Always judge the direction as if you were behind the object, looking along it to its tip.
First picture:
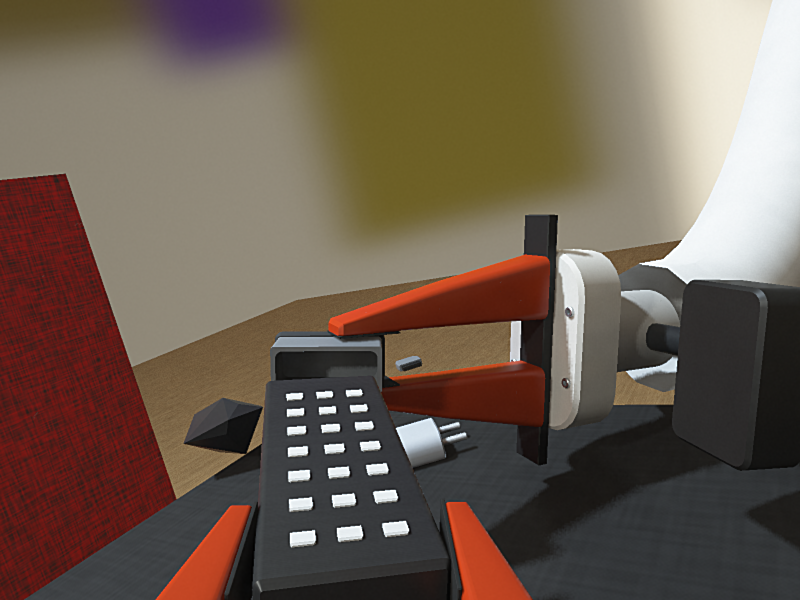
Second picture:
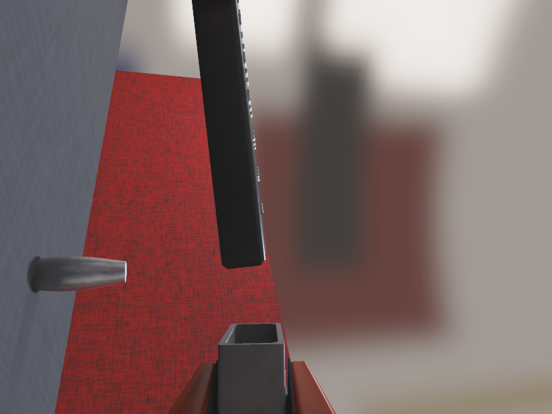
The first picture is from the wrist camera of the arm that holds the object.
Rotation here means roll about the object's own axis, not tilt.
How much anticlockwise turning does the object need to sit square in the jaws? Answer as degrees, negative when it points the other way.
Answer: 0
